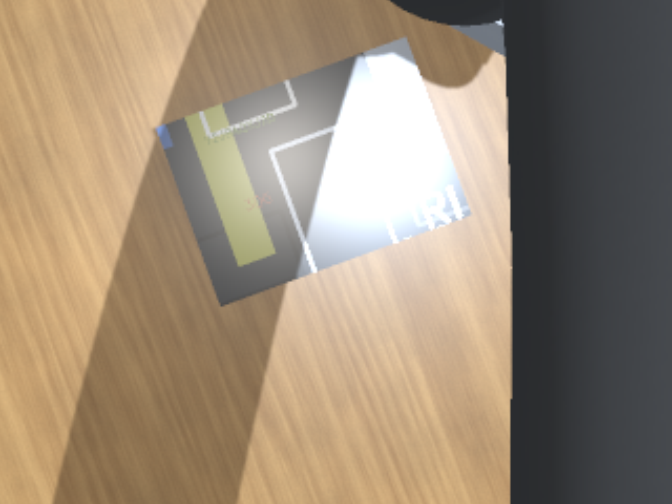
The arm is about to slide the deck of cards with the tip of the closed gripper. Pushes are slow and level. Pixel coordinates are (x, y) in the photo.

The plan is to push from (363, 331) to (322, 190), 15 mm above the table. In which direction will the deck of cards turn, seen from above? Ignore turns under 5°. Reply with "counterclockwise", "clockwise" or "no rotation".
no rotation
